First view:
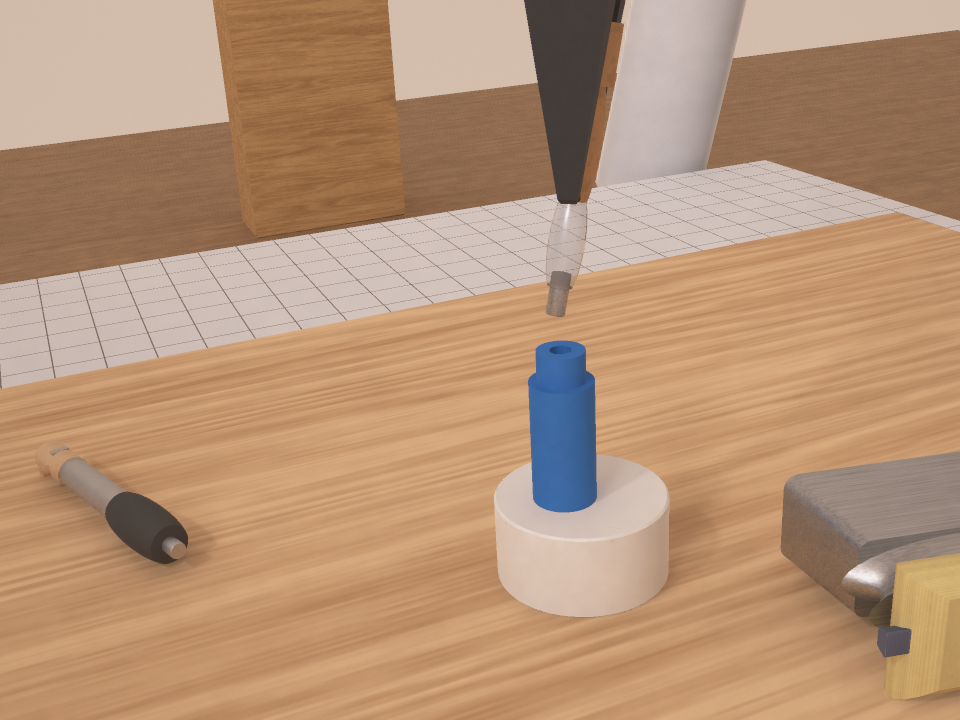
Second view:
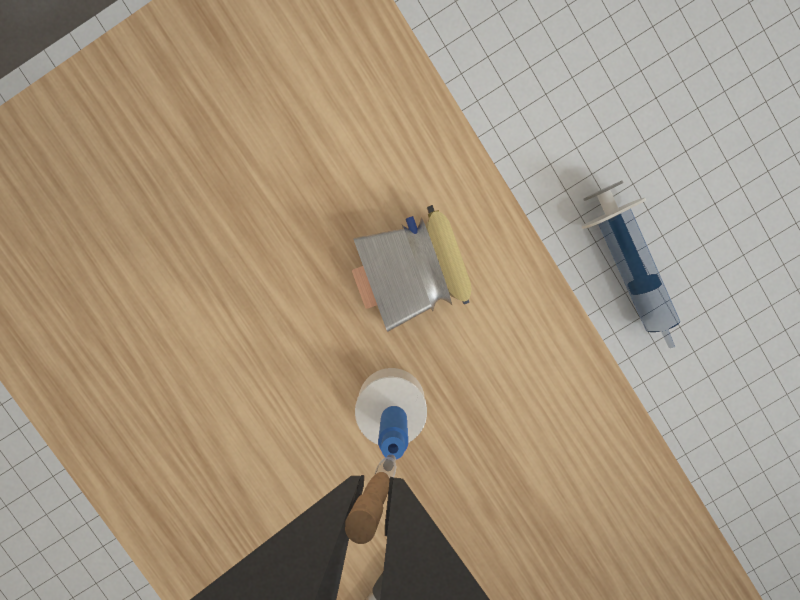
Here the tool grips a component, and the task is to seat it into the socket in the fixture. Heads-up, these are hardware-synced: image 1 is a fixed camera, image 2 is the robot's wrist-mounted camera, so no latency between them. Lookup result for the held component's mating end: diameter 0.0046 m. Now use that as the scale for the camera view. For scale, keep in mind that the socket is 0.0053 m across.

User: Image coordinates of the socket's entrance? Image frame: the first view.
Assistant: (560, 349)
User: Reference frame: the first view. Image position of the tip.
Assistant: (555, 314)
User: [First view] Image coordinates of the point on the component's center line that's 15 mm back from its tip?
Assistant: (565, 251)
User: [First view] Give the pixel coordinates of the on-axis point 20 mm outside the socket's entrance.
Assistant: (558, 268)
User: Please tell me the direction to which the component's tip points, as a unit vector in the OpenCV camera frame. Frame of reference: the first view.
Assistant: [-0.13, 0.95, 0.29]
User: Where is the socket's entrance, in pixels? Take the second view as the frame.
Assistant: (393, 448)
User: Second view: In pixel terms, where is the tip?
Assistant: (391, 459)
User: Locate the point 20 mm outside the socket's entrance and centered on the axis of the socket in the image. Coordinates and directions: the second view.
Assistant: (392, 469)
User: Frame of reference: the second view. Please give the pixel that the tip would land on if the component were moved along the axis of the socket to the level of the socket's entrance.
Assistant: (391, 450)
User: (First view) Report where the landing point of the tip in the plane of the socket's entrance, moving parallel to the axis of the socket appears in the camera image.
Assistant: (556, 348)
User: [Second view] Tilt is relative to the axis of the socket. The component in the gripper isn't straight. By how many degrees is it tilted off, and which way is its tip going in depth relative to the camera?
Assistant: 10°, tip away from the camera
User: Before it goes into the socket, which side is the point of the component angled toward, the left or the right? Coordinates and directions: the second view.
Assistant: It's angled toward the right.
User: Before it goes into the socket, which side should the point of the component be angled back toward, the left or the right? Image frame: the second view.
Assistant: It should be angled back toward the left.
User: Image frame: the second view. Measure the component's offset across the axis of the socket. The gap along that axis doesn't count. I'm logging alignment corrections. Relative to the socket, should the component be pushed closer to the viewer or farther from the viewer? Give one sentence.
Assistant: It should be pushed closer to the viewer.
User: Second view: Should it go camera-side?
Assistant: Yes.
